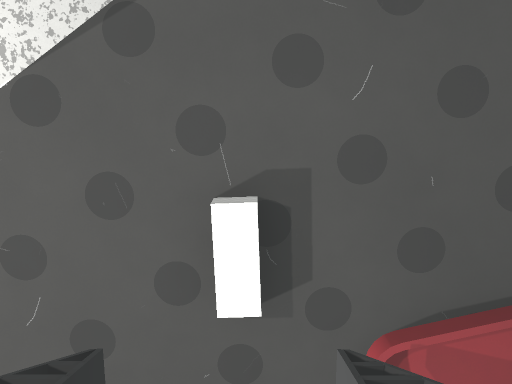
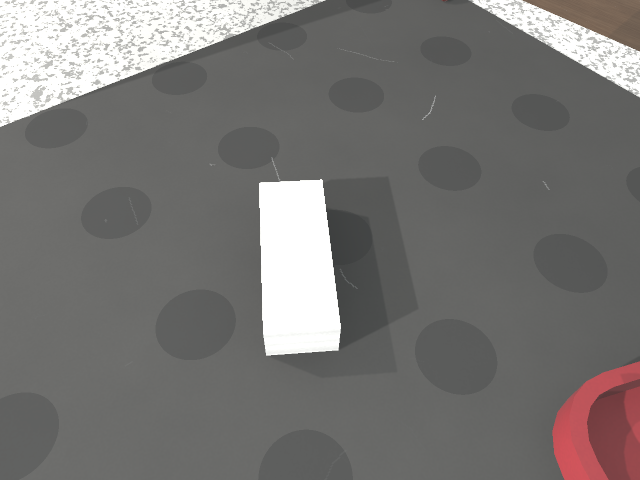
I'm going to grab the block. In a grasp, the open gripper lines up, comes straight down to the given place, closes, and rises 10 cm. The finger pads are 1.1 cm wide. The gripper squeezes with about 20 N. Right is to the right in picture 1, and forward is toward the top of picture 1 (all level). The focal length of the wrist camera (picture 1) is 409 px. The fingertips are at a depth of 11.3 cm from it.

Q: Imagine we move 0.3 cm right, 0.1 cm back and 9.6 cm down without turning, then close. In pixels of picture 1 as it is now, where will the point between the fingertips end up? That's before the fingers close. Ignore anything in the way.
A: (242, 254)

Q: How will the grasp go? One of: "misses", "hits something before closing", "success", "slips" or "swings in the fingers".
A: success
